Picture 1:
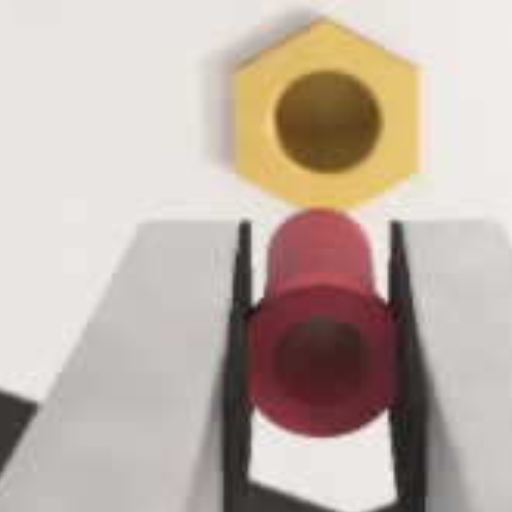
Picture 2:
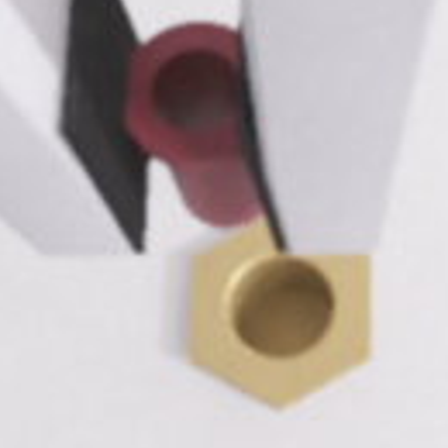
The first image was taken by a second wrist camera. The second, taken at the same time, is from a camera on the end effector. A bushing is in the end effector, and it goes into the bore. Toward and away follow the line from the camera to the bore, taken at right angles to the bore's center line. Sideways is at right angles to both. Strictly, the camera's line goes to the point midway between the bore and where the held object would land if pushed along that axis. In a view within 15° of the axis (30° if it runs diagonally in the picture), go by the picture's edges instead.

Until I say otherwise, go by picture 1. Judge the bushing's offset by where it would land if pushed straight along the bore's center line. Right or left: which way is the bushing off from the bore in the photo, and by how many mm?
Left, 1.0 mm

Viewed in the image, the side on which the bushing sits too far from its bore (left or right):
Left
